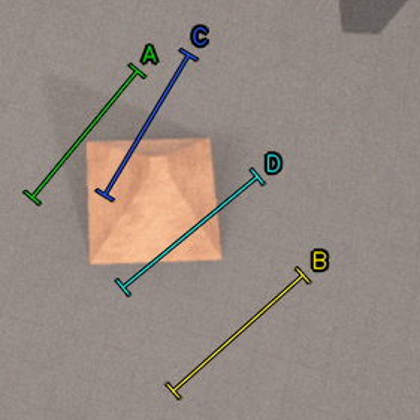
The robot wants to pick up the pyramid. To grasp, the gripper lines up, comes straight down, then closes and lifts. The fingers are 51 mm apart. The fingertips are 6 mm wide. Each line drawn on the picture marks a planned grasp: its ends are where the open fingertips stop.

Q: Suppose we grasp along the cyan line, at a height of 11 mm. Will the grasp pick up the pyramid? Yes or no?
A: No
